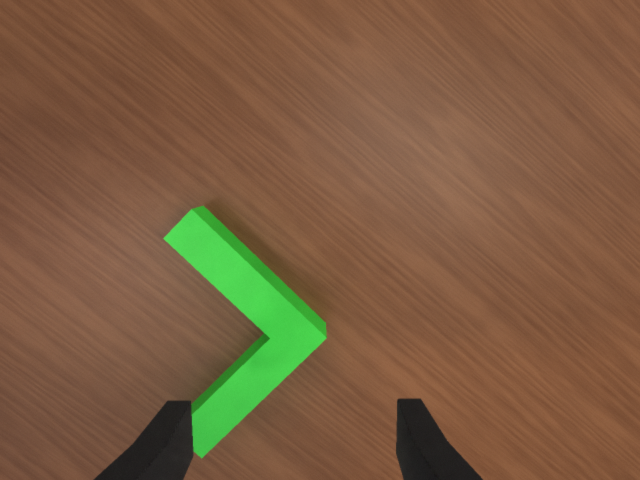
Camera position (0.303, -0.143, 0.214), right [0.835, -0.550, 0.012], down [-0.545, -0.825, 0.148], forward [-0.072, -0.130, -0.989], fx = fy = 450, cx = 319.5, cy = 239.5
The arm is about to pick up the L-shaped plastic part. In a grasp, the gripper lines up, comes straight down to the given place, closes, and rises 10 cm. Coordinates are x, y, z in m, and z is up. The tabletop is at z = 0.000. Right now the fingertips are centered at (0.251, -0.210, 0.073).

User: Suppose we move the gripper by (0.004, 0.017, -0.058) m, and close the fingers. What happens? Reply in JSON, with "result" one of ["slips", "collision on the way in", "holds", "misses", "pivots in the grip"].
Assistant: {"result": "holds"}

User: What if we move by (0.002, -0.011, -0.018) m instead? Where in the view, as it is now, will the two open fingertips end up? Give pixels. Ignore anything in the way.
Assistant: (227, 421) and (408, 420)

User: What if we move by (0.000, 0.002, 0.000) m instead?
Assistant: (188, 424) and (393, 422)

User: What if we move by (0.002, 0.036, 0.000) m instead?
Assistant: (133, 341) and (344, 339)

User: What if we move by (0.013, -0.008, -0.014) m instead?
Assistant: (243, 406) and (430, 404)
